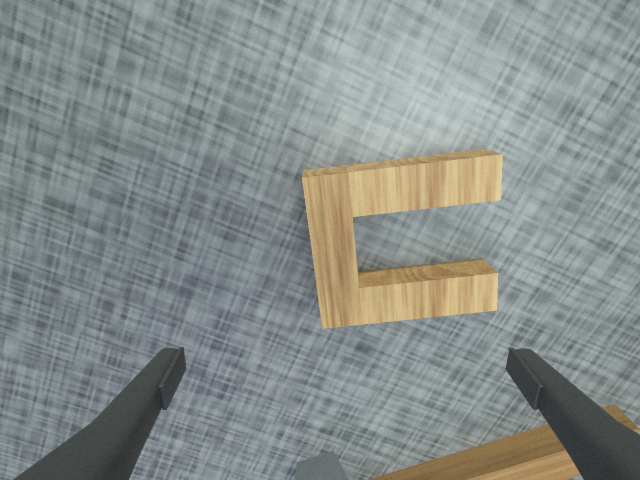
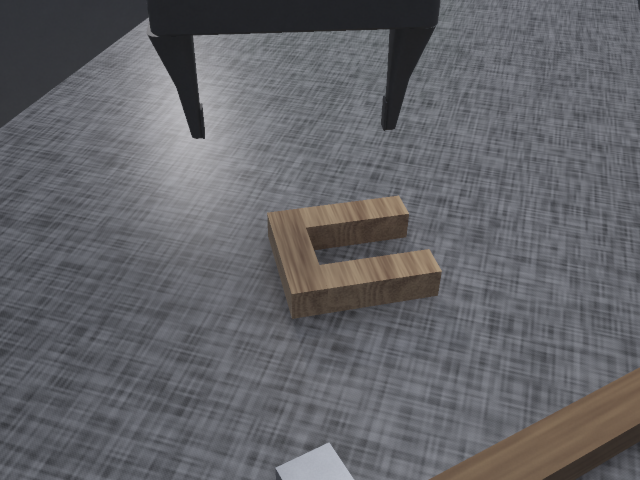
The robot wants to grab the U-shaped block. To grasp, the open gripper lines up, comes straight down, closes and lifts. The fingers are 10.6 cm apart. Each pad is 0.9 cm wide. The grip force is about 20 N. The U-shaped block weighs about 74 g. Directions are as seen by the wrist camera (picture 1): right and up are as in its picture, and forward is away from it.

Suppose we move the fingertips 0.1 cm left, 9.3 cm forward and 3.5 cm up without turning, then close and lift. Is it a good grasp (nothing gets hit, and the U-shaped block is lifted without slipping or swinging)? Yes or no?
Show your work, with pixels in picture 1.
Open fingertips: (239, 246) and (428, 247)
Their height above the table: 1.2 cm
Way in: clear.
The fingers overlap it by 1.0 cm from their tips.
Width at the pads: 2.4 cm
Once gripped, the pads press on it about 5° from head-on.
Weight: about 74 g
Center of mass: (389, 242), 3.3 cm horizontally from the middle of where it's gripped
The pads can hold that.
Answer: Yes

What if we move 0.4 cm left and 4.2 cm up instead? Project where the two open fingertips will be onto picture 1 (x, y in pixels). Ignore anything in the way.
(174, 230) and (496, 231)

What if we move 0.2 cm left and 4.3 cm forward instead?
(214, 327) and (456, 328)

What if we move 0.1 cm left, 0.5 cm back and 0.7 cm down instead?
(176, 383) and (510, 383)

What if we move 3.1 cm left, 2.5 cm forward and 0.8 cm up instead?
(128, 318) and (398, 318)

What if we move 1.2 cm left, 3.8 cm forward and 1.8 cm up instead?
(186, 288) and (436, 288)

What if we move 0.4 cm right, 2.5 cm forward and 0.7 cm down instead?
(216, 356) and (486, 356)

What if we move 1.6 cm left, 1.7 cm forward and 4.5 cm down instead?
(158, 466) and (443, 466)
